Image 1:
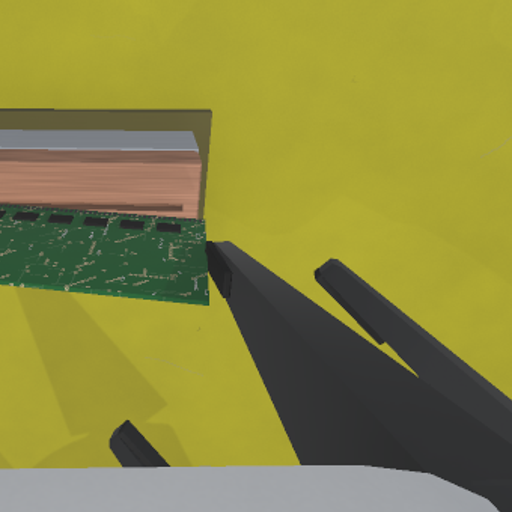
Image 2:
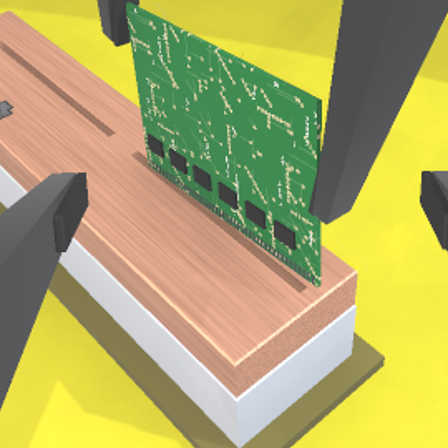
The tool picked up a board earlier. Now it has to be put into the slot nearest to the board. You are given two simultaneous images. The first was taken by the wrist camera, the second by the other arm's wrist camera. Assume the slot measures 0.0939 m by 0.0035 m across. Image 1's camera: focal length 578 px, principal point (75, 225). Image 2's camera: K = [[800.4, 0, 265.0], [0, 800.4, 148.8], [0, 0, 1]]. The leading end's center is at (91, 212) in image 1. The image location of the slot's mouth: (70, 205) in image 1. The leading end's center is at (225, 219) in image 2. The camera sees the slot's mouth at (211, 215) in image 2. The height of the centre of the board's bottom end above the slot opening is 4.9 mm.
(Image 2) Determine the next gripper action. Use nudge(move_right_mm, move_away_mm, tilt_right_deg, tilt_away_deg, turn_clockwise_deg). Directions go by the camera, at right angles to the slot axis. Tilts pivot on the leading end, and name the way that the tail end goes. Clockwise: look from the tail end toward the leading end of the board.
nudge(-5.0, 7.7, 1, -6, -1)
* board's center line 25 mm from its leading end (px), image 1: (80, 235)
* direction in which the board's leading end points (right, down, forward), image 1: [0.19, -0.37, 0.91]
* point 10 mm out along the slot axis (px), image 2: (209, 194)
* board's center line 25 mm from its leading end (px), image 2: (221, 160)
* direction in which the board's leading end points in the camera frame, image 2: [0.04, 0.83, 0.56]
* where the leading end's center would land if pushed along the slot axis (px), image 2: (226, 229)
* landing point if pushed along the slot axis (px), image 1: (91, 207)

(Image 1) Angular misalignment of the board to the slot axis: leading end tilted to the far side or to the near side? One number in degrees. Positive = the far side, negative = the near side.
2

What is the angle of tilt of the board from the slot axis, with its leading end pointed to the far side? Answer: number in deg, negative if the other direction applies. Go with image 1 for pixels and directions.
2

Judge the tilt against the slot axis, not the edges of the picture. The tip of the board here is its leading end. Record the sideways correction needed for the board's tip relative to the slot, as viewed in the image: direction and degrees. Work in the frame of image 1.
Left, 6°

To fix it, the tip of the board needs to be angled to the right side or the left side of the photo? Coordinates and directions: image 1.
It needs to be angled to the left side.

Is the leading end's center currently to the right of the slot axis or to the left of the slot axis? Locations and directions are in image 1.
right

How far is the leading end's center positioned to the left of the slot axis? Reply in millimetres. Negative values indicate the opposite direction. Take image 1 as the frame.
-9.1
